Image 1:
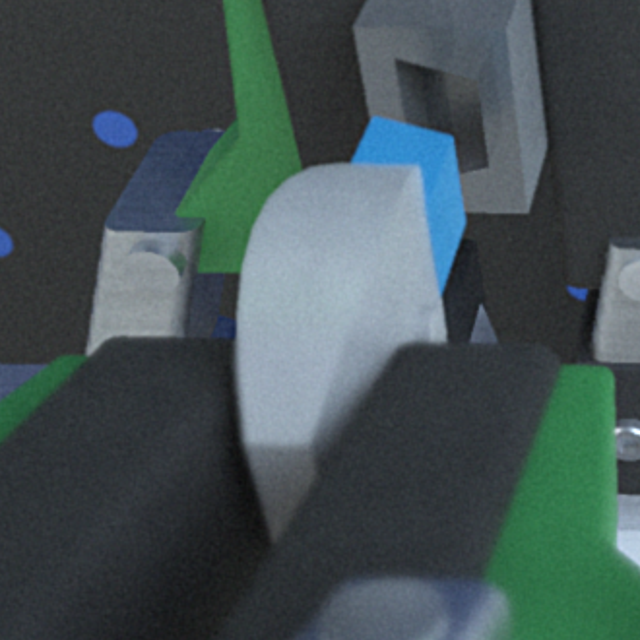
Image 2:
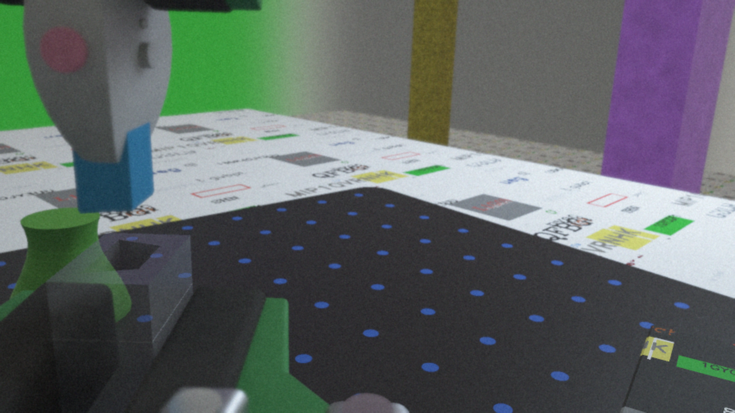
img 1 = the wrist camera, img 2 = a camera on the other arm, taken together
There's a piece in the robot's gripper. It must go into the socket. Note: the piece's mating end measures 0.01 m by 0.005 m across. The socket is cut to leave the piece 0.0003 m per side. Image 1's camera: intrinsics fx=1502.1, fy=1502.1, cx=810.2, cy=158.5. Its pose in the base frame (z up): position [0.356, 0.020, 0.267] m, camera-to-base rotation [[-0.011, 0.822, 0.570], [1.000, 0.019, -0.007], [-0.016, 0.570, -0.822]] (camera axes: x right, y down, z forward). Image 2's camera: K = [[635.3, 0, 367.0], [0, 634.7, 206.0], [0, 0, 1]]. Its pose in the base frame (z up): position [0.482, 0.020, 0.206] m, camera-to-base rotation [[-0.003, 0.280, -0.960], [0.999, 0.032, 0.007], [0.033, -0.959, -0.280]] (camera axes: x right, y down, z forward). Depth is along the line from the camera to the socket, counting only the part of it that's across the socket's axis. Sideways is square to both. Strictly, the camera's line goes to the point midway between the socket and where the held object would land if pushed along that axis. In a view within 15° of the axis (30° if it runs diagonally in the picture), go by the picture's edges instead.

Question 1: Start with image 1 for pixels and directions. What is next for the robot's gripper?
It's lined up and straight, so guide it straight in.
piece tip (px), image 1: (423, 176)
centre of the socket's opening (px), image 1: (444, 124)
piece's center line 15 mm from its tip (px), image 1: (365, 324)
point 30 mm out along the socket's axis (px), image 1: (324, 428)
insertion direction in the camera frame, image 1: [0.02, -0.57, 0.82]
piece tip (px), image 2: (121, 201)
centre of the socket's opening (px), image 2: (125, 256)
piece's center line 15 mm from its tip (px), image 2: (110, 62)
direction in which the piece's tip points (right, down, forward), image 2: [-0.03, 0.96, 0.28]
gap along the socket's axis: 6.4 mm
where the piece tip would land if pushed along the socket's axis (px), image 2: (125, 256)
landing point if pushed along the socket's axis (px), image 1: (444, 124)
